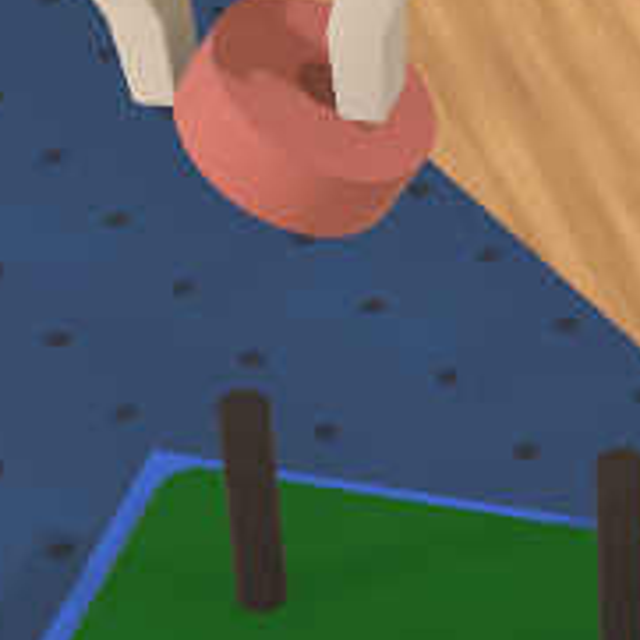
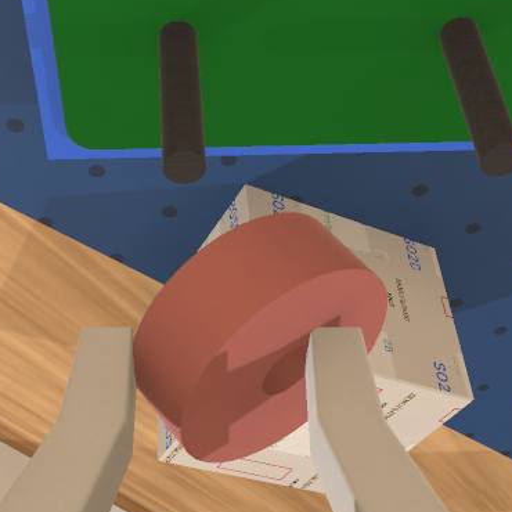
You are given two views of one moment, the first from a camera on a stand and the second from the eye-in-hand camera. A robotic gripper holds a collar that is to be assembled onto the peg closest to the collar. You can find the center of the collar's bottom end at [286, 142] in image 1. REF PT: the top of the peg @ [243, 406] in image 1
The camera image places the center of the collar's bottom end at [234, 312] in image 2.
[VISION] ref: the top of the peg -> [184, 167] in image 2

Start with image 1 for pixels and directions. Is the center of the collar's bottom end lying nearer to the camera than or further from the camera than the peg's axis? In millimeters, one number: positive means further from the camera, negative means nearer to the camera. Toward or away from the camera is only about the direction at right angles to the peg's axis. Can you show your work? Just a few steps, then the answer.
Image 1: leading end at [286, 142], peg at [243, 406]
Image 2: leading end at [234, 312], peg at [184, 167]
Let g be the gap along the axis, d the offset away from image 1's camera, and s the offset to the right in image 1
s ≈ 10.8 mm
In image 1 it looks 41.4 mm out along the axis: 0.77 g + 0.64 d - 0.01 s = 41.4
In image 2 it looks 23.1 mm out along the axis: 0.68 g - 0.68 d - 0.27 s = 23.1
Solving: g = 46.8 mm, d = 8.5 mm
Answer: 8.5
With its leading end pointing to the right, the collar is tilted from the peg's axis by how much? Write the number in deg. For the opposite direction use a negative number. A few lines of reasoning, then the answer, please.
Leading end at [286, 142]
10 mm back along its center line: [314, 102]
If it were straight, that would be at [281, 91]
The difference has a component of 31.2 px to the right
At about 6.37 px/mm, that's 31.2 / 6.37 = 4.9 mm
Its rear end leans asin(4.9 / 10) = 29° that way, so its leading end points to the left
Answer: -29
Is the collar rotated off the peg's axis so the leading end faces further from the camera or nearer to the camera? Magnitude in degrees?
12 degrees further
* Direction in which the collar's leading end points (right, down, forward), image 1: [-0.55, 0.65, 0.53]
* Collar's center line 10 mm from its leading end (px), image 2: [271, 353]
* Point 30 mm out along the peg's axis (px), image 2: [190, 282]
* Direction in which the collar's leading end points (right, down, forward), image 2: [-0.57, -0.65, 0.50]
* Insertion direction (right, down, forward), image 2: [-0.06, -0.80, 0.59]
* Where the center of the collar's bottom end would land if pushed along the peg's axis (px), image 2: [218, 119]
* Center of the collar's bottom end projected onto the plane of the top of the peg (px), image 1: [305, 366]
